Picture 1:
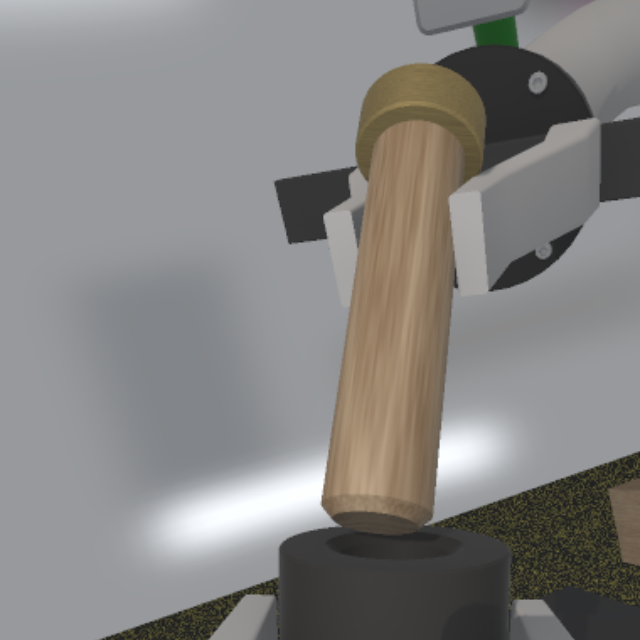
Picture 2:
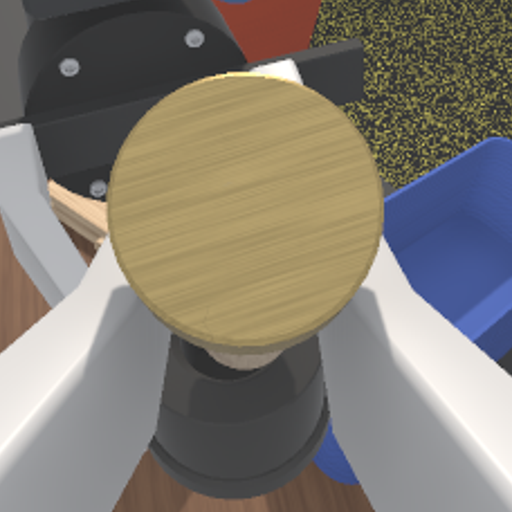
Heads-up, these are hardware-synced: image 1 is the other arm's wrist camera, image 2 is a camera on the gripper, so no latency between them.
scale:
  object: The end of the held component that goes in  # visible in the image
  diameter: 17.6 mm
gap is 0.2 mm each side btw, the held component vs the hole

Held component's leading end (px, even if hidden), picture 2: [244, 317]
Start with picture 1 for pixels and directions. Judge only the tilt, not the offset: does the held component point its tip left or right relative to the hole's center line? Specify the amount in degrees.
Left, 6°
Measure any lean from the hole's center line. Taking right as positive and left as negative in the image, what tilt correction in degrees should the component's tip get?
6°
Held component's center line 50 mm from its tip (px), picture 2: [244, 264]
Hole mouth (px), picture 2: [228, 327]
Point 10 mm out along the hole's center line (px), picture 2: [224, 296]
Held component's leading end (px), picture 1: [375, 523]
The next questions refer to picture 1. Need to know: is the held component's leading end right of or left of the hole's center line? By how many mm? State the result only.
Left, 3 mm
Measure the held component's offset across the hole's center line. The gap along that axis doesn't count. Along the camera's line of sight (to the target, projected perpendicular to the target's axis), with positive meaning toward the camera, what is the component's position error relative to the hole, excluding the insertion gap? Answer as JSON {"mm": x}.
{"mm": -1}
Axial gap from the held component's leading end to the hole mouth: 3 mm
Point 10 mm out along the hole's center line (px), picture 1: [395, 479]
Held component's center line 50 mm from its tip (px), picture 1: [407, 255]
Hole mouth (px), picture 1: [394, 543]
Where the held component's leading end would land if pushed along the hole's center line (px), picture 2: [245, 326]
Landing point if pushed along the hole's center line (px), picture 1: [375, 542]
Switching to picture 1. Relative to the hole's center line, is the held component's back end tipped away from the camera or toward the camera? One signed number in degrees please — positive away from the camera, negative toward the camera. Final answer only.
24
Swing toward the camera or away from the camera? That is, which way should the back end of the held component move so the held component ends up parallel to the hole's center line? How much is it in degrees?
Toward, 24°
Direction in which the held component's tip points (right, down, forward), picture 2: [0.01, 0.43, 0.90]
